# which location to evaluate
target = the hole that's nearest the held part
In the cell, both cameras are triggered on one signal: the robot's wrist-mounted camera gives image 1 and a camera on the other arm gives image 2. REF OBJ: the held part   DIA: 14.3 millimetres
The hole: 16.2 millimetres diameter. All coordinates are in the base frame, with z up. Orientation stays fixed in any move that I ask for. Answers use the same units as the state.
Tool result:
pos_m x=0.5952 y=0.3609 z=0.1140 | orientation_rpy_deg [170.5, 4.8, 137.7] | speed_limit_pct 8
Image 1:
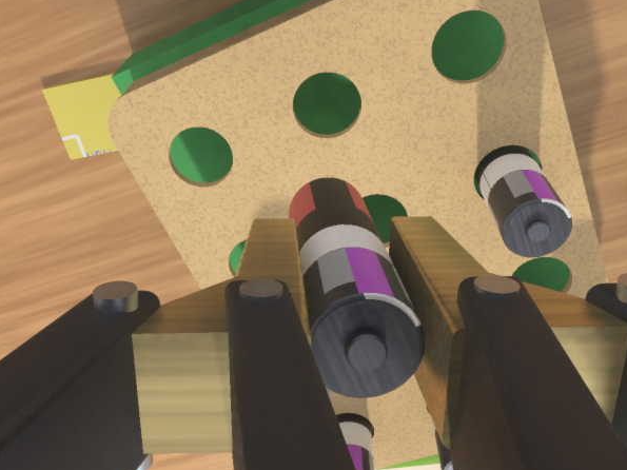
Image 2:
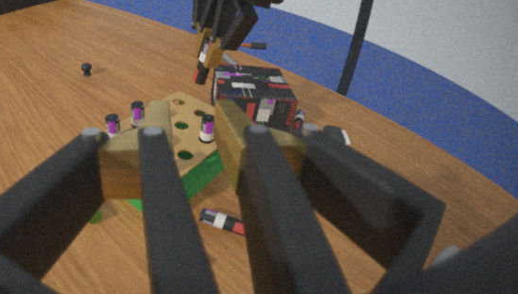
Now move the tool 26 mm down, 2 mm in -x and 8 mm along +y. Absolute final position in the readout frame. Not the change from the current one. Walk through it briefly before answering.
Now at x=0.5952 y=0.3609 z=0.1140
Move by x=-0.0020 y=0.0080 z=-0.0260
x: 0.5952 - 0.0020 = 0.5932
y: 0.3609 + 0.0080 = 0.3689
z: 0.1140 - 0.0260 = 0.0880
Final answer: x=0.5932 y=0.3689 z=0.0880
